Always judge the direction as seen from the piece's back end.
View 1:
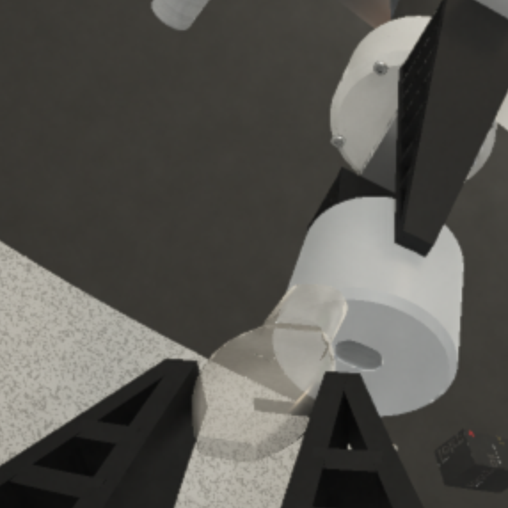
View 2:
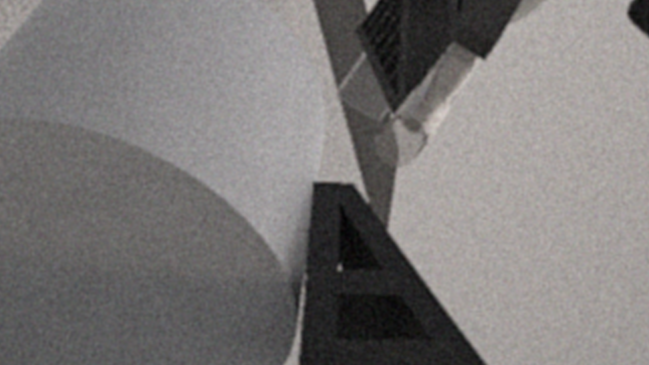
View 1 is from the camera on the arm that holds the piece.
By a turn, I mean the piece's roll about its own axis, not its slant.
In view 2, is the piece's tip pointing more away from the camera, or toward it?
toward
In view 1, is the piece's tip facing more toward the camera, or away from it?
away
